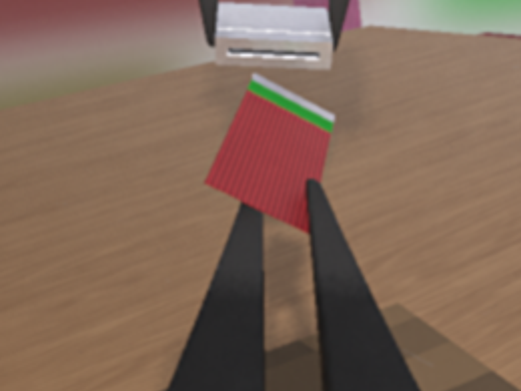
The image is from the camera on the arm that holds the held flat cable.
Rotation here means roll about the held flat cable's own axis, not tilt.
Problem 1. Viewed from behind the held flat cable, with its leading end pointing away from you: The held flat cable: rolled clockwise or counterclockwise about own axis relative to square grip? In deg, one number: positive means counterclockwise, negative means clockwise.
-24

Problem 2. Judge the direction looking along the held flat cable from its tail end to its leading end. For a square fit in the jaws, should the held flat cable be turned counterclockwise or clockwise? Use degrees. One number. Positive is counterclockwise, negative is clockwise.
24

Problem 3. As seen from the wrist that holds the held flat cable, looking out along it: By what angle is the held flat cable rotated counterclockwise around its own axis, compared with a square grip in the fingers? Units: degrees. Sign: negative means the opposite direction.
-24

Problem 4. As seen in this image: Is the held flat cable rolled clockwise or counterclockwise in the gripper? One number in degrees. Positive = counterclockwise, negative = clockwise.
-24
